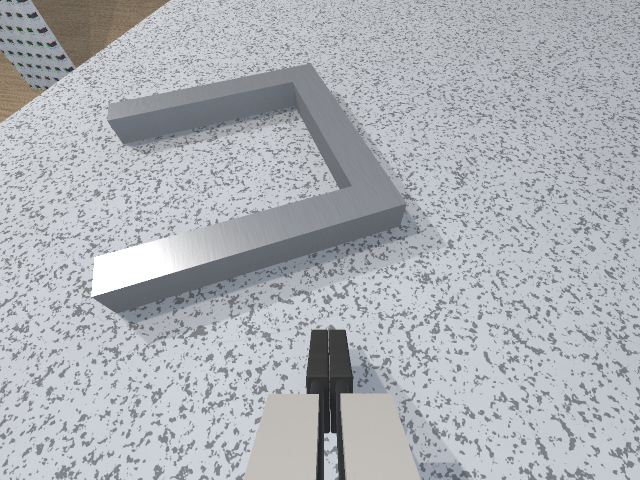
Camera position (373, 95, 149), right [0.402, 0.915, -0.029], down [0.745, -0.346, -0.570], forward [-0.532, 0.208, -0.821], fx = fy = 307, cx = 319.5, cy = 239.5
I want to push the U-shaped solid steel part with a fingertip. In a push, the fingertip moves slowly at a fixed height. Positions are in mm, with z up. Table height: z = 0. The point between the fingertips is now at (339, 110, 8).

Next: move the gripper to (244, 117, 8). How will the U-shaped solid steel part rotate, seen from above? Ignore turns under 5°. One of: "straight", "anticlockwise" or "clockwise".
straight

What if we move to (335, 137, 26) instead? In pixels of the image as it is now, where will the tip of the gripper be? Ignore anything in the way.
(384, 304)

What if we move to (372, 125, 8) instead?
(398, 412)

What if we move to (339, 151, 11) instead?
(410, 312)
